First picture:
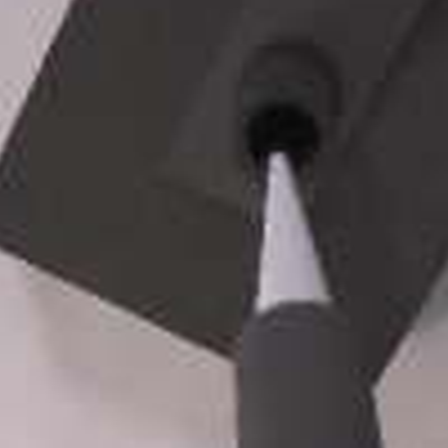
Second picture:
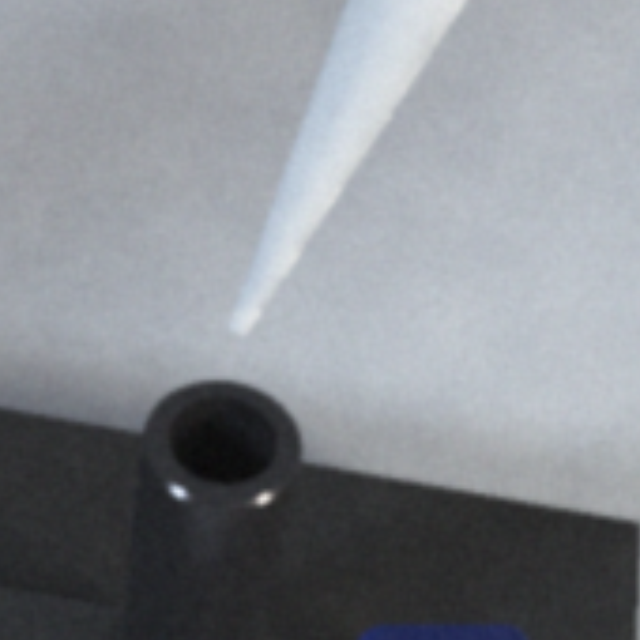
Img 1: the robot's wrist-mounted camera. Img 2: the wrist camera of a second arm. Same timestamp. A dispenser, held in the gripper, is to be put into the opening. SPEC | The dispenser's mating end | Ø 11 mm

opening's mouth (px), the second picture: (222, 440)
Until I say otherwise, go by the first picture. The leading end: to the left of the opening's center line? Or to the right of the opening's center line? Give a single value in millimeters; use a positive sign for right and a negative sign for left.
0
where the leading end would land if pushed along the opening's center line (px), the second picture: (218, 443)
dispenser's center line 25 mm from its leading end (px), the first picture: (287, 246)
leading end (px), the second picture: (238, 327)
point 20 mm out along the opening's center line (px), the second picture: (242, 330)
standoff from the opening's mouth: 21 mm
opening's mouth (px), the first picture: (283, 139)
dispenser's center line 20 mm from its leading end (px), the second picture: (311, 182)
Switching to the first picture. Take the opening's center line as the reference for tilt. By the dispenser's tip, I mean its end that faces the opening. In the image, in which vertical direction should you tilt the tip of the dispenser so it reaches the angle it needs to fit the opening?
Down
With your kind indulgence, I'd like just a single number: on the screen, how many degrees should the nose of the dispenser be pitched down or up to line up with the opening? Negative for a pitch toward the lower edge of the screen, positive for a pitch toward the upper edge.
-17°
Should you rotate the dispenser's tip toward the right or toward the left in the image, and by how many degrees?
Toward the right, 4°
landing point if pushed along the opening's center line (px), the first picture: (281, 136)
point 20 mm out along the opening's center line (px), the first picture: (280, 162)
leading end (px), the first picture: (278, 159)
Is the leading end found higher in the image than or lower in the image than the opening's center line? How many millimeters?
higher, 1 mm
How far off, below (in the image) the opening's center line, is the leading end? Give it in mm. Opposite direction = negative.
-1
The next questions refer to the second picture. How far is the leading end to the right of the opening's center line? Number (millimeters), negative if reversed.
0
